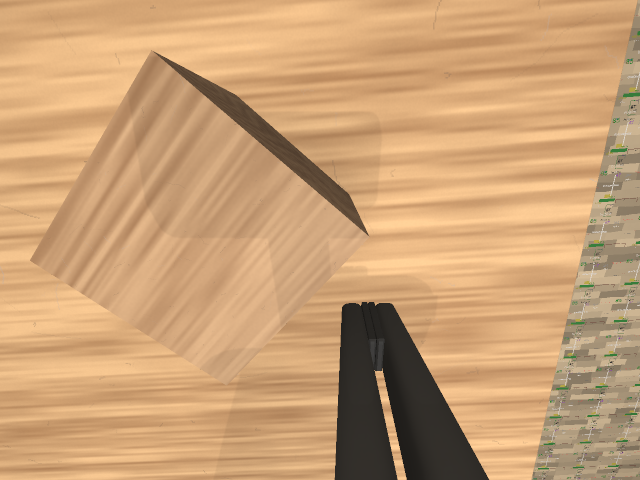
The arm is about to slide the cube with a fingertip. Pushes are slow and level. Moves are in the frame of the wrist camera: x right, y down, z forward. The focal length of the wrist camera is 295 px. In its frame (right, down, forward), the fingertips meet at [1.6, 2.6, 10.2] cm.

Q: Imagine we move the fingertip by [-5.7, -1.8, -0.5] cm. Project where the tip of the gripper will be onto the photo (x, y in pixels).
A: [196, 264]

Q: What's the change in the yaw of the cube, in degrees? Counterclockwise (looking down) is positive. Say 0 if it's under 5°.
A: -39

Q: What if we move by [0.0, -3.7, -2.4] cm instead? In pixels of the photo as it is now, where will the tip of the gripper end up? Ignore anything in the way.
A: [381, 200]
